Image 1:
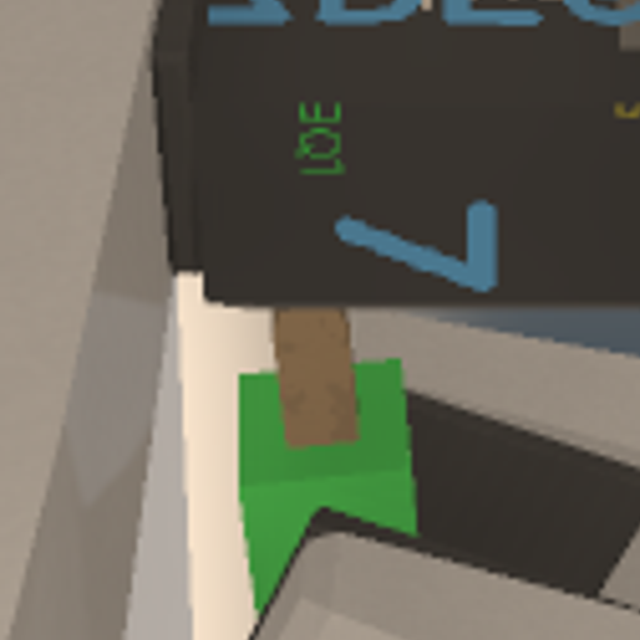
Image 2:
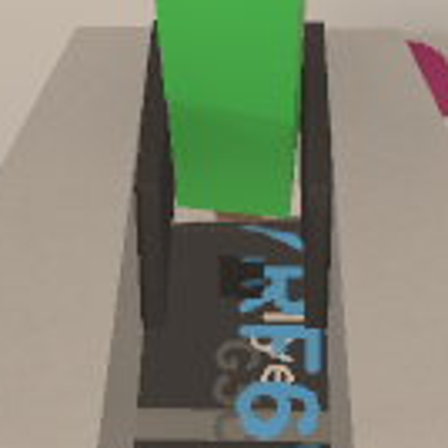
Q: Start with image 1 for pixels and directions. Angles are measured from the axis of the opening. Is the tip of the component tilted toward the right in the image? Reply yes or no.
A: no

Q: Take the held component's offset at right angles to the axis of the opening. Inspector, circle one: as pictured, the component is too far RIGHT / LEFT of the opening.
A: Left

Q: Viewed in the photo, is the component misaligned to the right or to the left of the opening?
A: Left
